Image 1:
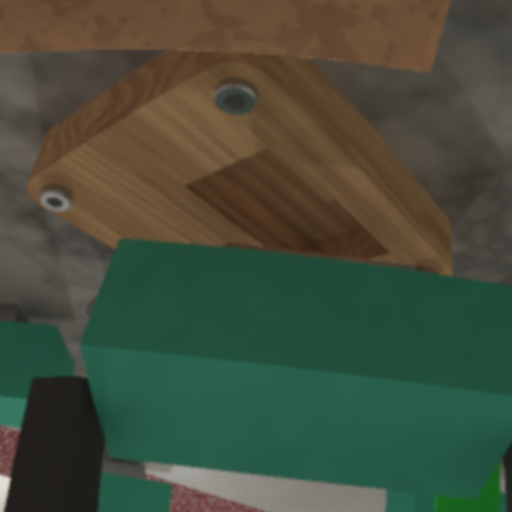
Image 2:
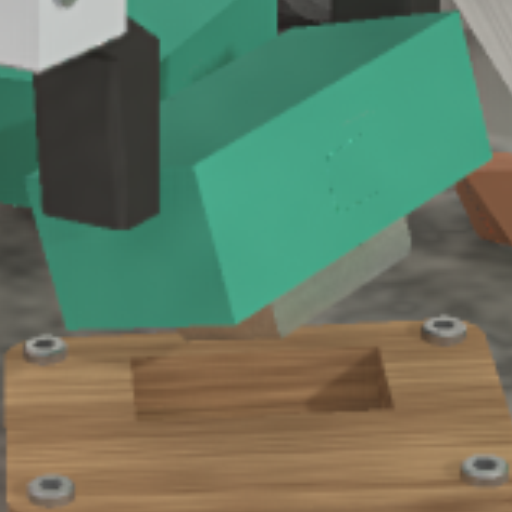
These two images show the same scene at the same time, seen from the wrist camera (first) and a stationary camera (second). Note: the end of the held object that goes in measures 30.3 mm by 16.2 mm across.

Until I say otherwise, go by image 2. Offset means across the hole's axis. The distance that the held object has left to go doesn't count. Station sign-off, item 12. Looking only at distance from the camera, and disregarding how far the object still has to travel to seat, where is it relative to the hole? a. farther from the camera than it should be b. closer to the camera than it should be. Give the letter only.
a
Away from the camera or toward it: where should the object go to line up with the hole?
Toward it
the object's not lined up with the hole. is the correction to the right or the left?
to the left
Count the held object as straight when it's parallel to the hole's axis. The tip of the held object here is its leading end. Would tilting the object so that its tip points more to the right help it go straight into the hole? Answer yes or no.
no
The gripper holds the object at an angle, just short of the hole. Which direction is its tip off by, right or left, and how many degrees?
Right, 14 degrees
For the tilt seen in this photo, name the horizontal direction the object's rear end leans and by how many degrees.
Left, 14°
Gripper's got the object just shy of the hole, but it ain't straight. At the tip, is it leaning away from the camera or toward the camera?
Toward
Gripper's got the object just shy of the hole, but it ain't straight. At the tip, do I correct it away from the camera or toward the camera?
Away
